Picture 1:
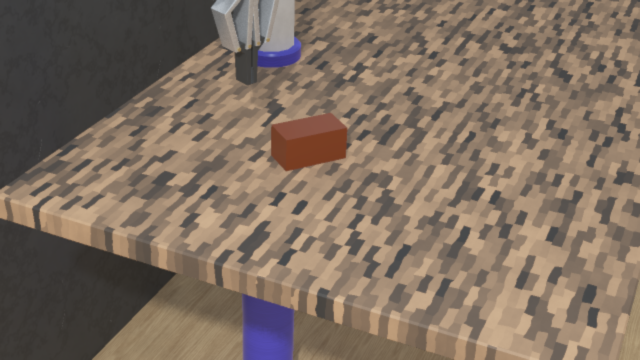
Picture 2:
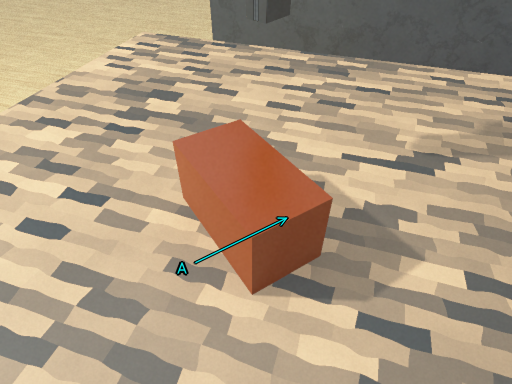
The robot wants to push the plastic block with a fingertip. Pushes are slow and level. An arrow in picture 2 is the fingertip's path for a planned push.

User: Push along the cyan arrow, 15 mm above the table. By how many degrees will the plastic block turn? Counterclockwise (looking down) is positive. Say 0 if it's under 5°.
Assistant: 53
